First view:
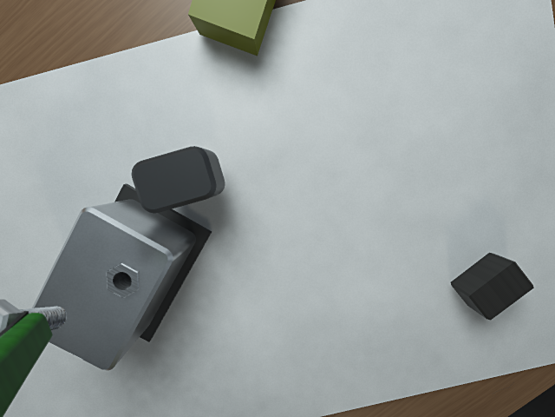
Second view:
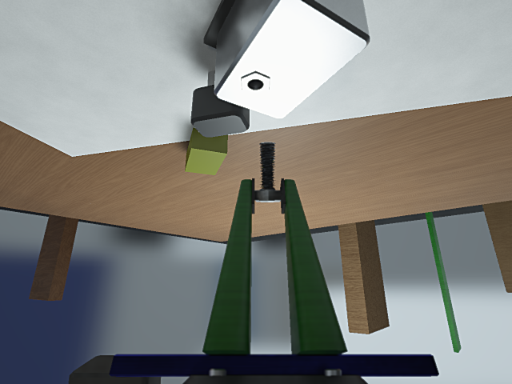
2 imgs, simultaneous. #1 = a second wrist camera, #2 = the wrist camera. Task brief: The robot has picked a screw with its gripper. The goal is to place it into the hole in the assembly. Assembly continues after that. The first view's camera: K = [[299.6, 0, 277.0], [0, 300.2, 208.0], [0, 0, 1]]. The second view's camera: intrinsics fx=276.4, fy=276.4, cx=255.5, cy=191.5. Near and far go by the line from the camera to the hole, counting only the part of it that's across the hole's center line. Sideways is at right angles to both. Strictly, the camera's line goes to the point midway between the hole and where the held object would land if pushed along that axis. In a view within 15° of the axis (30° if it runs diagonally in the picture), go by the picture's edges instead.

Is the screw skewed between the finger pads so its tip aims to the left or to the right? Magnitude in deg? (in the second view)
0°

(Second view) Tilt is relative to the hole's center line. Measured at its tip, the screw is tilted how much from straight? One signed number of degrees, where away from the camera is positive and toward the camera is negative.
-22°

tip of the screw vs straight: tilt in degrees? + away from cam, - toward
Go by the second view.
-22°

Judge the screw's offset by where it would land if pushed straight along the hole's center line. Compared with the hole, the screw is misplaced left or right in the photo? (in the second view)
Right

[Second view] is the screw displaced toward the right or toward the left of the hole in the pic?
toward the right
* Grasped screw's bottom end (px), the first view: (56, 317)
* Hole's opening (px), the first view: (122, 281)
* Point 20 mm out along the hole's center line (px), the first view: (96, 298)
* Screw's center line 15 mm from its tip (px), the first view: (21, 322)
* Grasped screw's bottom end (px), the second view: (267, 143)
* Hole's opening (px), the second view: (255, 84)
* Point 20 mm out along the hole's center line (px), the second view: (255, 117)
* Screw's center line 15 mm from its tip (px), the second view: (267, 174)
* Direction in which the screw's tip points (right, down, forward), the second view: [-0.01, -1.00, -0.05]
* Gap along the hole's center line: 35 mm
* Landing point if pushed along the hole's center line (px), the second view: (266, 84)
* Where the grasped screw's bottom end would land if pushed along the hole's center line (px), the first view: (110, 282)

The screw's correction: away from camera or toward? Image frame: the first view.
Toward the camera.

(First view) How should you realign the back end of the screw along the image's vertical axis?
Tilt it down
